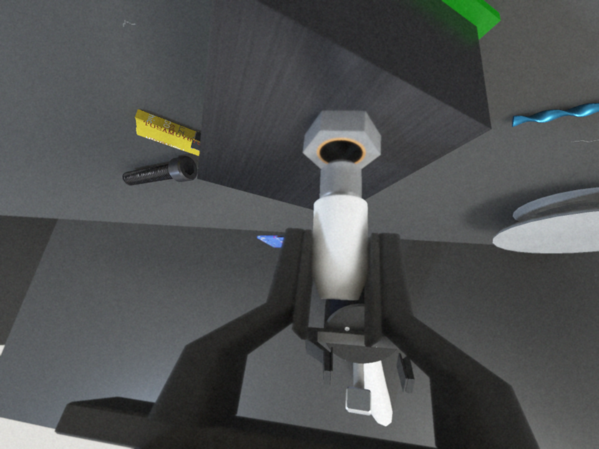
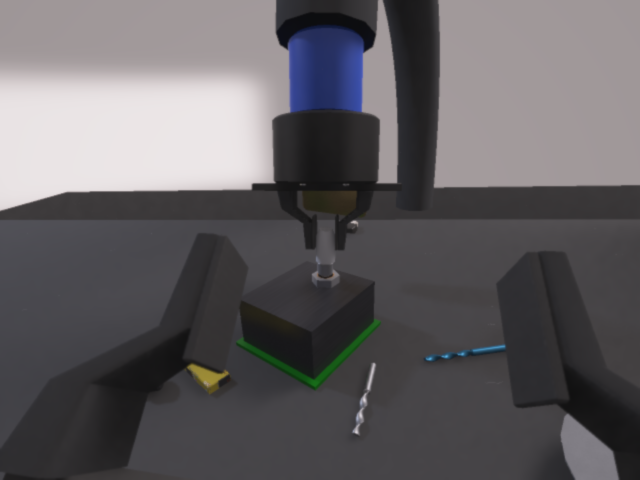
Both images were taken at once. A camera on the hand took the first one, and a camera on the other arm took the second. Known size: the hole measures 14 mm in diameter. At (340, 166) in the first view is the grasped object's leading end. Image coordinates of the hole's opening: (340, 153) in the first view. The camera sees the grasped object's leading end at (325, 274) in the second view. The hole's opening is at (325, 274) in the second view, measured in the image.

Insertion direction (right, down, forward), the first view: [0.10, -0.95, 0.30]
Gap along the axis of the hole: 2.5 mm

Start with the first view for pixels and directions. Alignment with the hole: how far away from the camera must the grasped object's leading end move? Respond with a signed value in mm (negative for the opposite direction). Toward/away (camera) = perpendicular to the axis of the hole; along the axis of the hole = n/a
-3.9

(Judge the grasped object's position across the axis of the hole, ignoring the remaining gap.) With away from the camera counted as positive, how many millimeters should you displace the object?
-3.9 mm
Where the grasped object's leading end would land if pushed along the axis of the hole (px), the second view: (325, 276)
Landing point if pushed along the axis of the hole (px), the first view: (341, 160)
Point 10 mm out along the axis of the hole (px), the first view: (339, 181)

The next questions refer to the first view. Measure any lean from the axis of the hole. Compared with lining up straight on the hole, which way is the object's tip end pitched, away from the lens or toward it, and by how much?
Toward the lens, 2°

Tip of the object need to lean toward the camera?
No
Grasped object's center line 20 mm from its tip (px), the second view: (325, 253)

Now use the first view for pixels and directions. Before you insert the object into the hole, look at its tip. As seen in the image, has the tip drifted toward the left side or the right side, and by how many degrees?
The left side, 3 degrees

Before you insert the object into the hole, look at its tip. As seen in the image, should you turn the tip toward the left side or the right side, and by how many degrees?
The right side, 3 degrees
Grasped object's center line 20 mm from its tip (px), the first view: (340, 223)

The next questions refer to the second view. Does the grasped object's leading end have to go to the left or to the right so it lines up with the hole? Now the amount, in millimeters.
0.3 mm right

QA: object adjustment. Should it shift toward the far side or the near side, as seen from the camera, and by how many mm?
Far side, 3.9 mm

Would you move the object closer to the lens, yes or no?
No
